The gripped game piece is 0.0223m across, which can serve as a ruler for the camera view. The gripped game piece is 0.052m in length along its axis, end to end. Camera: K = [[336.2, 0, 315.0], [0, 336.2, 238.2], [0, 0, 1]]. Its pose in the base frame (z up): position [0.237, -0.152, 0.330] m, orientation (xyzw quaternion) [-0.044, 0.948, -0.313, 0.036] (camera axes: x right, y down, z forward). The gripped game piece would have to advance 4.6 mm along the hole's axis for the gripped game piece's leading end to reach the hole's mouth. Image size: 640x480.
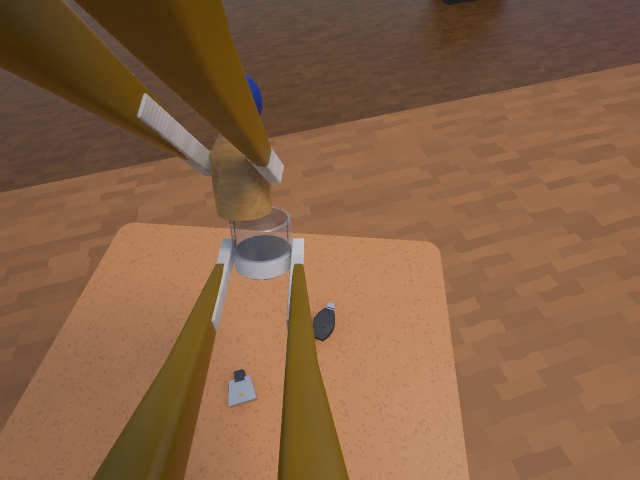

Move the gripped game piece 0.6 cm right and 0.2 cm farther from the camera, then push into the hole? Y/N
Yes. It's already straight, so go ahead.

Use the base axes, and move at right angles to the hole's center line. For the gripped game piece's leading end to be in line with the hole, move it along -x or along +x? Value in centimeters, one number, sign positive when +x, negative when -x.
-0.5

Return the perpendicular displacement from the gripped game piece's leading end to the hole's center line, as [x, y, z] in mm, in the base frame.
[-5.3, -3.5, -1.6]

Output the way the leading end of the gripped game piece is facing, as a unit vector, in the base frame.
[0.00, 0.43, -0.90]

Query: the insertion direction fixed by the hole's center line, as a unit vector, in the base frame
[0.00, 0.43, -0.90]
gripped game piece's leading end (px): [244, 210]
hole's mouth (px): [260, 217]
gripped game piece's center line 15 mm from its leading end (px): [241, 175]
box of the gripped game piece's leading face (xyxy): [218, 201, 270, 221]
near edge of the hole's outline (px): [262, 229]
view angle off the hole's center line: 65.7°
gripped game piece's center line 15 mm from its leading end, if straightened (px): [241, 175]
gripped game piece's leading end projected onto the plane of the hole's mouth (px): [245, 221]
